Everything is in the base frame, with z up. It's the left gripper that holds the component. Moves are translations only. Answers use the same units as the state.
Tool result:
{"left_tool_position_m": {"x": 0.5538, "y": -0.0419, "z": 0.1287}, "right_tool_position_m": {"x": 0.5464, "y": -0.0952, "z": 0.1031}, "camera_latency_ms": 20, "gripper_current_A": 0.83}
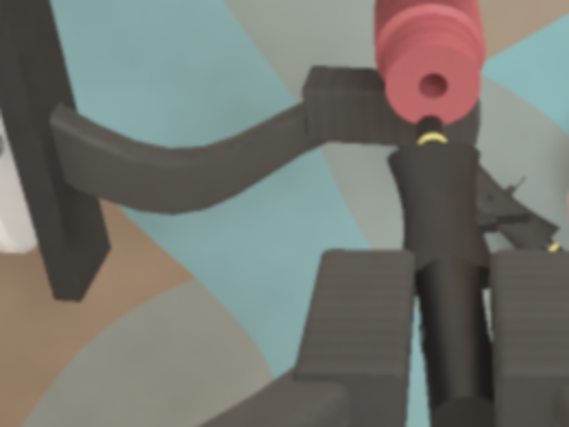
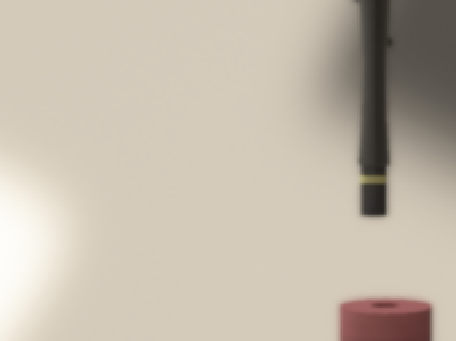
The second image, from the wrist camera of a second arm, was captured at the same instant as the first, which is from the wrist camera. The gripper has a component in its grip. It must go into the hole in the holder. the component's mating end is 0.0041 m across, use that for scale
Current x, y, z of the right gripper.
{"x": 0.5464, "y": -0.0952, "z": 0.1031}

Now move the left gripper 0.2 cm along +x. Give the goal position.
{"x": 0.5558, "y": -0.0419, "z": 0.1287}
